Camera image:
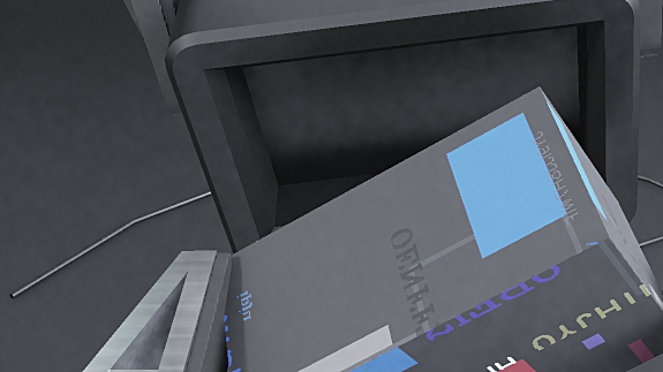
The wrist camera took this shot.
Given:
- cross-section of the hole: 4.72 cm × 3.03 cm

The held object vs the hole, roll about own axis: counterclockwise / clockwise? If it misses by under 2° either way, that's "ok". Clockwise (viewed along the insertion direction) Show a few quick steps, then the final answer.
Across its leading end, its midline runs from (281, 308) to (581, 147)
Matched to the hole, that would run from (255, 276) to (592, 185)
So it's rolled about 22° counterclockwise
Answer: Counterclockwise
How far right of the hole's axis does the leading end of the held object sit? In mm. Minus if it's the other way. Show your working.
Leading end at (427, 229), hole at (420, 143)
Gap along the axis ≈ 12.8 mm
Pushed straight in, it lands at (423, 161)
Its miss has a component of 1.7 px right
Scale that way ≈ 7.24 px/mm
Offset = 1.7 / 7.24 = 0.2 mm
Answer: 0.2
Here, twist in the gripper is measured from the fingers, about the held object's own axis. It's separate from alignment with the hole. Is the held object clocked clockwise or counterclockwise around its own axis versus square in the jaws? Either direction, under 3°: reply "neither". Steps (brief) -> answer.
Across its leading end, its midline runs from (281, 308) to (581, 147)
Square in the fingers, that would run from (252, 266) to (591, 195)
So it's rolled about 27° counterclockwise
Answer: Counterclockwise
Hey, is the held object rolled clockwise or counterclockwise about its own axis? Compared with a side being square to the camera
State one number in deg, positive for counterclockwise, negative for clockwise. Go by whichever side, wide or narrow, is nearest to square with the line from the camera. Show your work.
Across its leading end, its midline runs from (281, 308) to (581, 147)
Square to the camera, that would run from (258, 283) to (592, 178)
So it's rolled about 18° counterclockwise
Answer: 18
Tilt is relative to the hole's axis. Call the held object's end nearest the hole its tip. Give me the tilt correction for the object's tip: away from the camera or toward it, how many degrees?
Away from the camera, 5°
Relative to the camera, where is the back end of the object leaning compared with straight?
Away from the camera
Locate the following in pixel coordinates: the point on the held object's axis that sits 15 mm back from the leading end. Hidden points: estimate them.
(457, 328)
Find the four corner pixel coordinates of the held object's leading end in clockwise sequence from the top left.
(217, 262), (539, 85), (617, 200), (336, 347)
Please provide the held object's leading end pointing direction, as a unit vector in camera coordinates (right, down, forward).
[-0.25, -0.66, 0.70]
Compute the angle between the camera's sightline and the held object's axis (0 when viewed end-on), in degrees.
54
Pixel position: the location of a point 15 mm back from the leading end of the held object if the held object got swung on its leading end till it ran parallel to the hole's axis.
(433, 325)
